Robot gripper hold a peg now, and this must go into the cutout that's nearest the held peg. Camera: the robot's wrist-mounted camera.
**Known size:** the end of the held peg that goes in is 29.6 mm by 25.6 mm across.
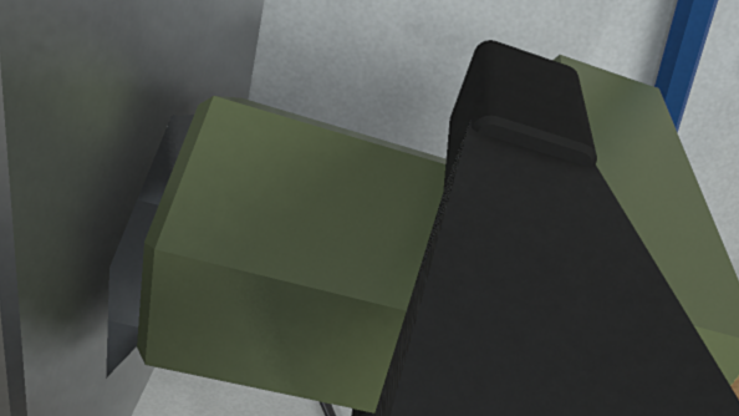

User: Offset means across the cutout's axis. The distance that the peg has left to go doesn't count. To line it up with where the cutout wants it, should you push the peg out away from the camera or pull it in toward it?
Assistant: Push out

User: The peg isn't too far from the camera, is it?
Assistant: No, it isn't.

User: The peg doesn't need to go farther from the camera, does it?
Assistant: Yes, it does.

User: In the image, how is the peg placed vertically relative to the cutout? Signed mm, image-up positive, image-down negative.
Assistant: +2 mm
